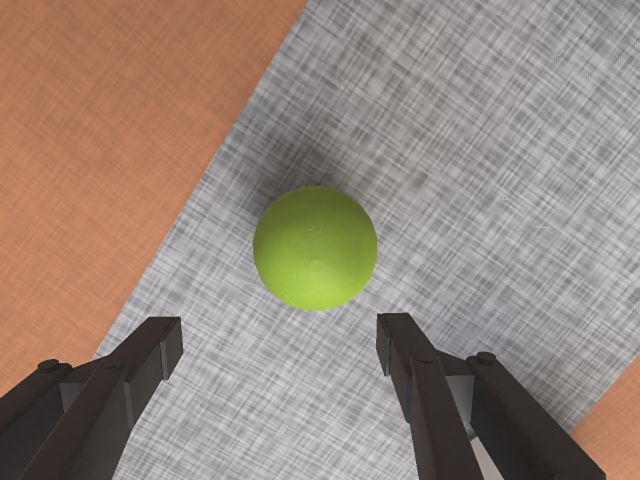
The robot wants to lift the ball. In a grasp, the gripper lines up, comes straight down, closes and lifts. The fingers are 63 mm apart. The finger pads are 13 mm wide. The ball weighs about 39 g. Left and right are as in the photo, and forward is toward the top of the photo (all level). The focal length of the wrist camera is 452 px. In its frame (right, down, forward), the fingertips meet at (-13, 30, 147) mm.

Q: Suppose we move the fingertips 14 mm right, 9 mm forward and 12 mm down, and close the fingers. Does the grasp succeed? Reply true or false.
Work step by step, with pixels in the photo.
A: Open fingertips: (231, 294) and (412, 291)
Their height above the table: 53 mm
Way in: clear.
Between the pads: nothing. They close 3 mm short of it.
Answer: false

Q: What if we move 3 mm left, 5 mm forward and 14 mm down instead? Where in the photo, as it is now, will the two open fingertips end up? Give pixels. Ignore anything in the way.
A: (183, 302) and (362, 300)

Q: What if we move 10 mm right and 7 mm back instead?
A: (213, 353) and (404, 349)

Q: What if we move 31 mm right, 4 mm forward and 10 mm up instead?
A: (276, 334) and (483, 330)

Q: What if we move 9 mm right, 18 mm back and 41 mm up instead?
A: (180, 475) and (436, 469)

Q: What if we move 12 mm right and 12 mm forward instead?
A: (217, 298) and (414, 295)

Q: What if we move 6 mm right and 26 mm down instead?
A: (216, 304) and (380, 302)
